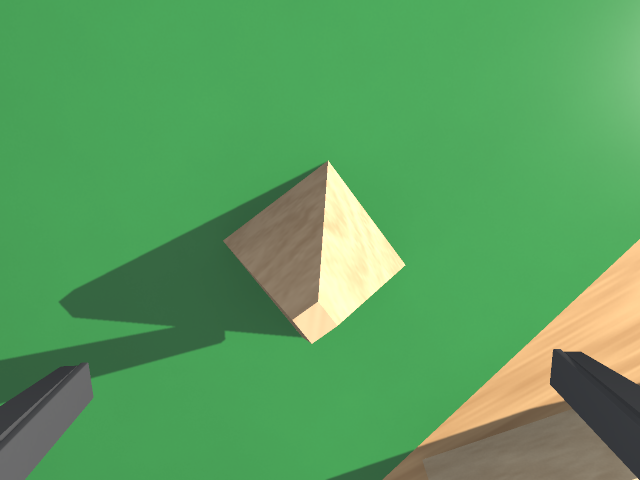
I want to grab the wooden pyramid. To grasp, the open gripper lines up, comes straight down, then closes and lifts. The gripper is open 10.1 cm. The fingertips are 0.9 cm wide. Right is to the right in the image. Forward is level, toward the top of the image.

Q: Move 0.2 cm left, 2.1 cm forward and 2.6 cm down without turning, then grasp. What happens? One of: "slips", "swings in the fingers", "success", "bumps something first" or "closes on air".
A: slips

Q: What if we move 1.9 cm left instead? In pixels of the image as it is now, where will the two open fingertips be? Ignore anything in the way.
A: (1, 380) and (462, 367)
